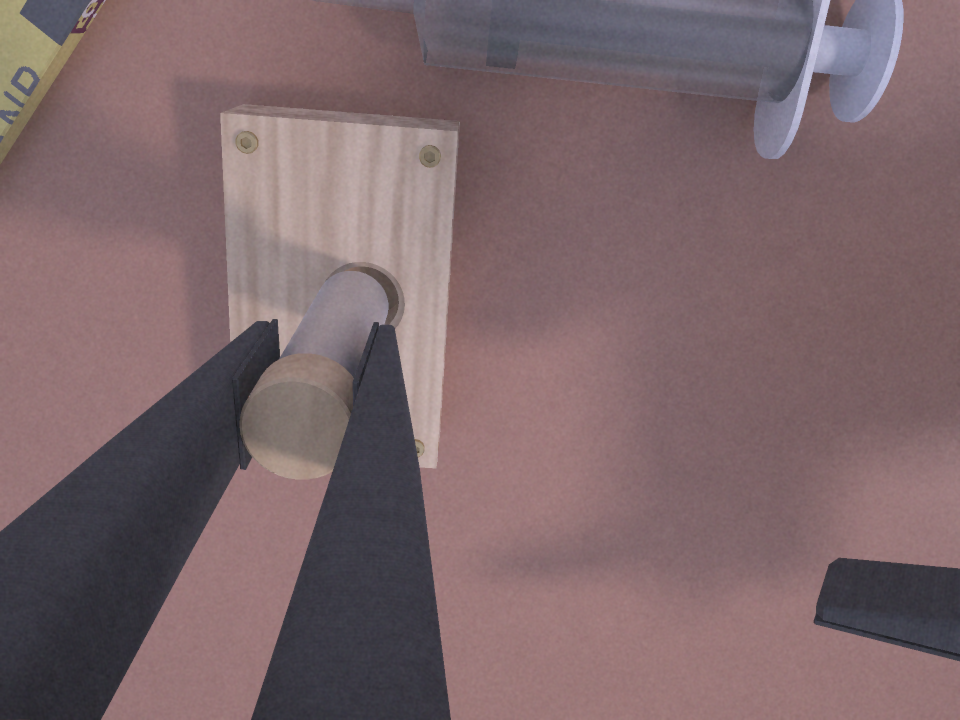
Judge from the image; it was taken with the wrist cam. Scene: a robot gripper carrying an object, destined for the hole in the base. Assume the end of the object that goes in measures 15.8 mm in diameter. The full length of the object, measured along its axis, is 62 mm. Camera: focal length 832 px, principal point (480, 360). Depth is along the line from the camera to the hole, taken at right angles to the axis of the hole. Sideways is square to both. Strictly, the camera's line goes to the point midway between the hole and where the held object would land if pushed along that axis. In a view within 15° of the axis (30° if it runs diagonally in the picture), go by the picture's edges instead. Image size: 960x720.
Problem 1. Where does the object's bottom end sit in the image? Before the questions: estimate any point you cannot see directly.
(353, 303)
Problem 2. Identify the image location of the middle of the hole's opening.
(362, 302)
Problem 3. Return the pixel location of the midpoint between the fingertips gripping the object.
(327, 360)
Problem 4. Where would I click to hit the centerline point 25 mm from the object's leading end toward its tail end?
(335, 344)
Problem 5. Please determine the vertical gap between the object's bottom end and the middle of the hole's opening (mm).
2.9
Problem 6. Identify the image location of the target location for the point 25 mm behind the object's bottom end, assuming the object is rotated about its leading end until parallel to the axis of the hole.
(335, 344)
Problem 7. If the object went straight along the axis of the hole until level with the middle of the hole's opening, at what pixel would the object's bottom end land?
(355, 299)
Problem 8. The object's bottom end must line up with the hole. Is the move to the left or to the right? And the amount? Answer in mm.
1.8 mm right
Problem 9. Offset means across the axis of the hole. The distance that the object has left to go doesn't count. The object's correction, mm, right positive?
1.8 mm
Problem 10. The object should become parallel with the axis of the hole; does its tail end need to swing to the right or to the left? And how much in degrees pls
0°
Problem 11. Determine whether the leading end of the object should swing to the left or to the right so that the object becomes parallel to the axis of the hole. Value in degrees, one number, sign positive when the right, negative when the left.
0
